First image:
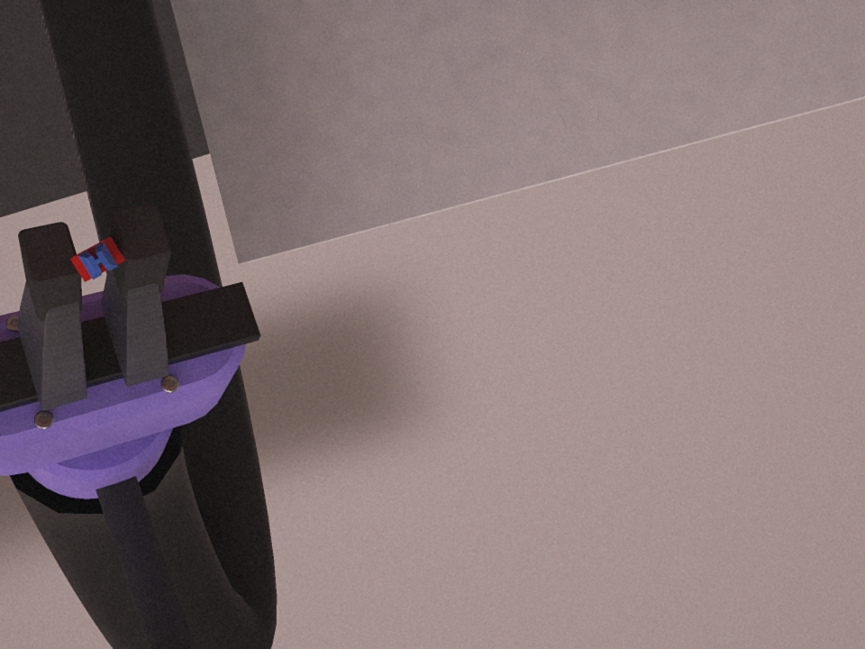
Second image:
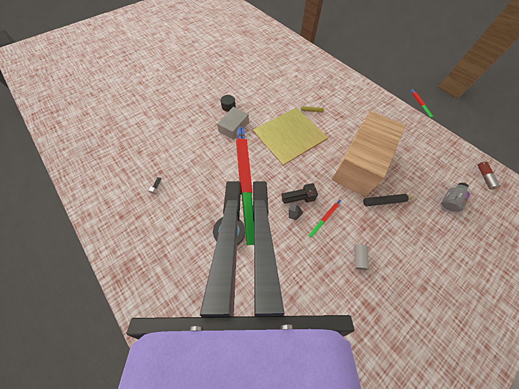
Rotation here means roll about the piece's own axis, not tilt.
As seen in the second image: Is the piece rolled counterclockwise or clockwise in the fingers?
clockwise
